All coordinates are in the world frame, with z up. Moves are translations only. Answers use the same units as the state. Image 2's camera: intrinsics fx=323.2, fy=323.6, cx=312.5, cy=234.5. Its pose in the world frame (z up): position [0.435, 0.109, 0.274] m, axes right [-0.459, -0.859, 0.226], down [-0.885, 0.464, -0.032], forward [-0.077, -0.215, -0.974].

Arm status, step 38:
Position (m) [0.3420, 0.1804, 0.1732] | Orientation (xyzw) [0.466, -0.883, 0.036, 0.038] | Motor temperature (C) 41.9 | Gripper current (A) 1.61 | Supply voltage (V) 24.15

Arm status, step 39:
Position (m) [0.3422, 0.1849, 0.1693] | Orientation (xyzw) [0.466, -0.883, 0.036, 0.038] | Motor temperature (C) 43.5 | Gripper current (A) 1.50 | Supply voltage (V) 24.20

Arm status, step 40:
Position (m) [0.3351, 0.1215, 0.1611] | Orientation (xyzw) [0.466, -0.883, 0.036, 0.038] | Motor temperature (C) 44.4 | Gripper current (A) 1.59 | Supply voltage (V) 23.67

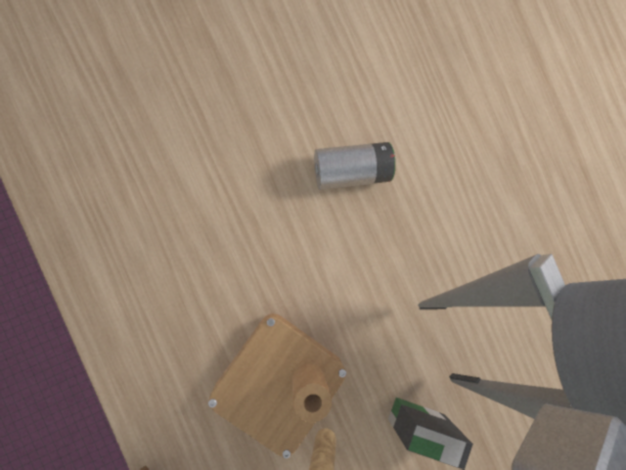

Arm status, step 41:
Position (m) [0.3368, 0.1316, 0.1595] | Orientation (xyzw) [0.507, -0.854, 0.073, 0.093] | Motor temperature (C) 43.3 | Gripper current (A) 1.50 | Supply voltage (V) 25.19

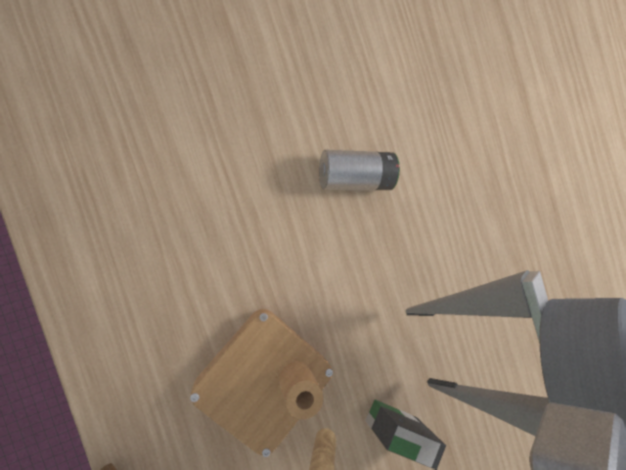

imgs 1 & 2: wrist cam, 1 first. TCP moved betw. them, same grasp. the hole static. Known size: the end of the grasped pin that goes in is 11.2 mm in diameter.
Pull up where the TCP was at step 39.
[0.3422, 0.1849, 0.1693]

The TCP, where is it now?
[0.3368, 0.1316, 0.1595]

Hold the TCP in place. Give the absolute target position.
[0.3368, 0.1316, 0.1595]

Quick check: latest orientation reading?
[0.507, -0.854, 0.073, 0.093]
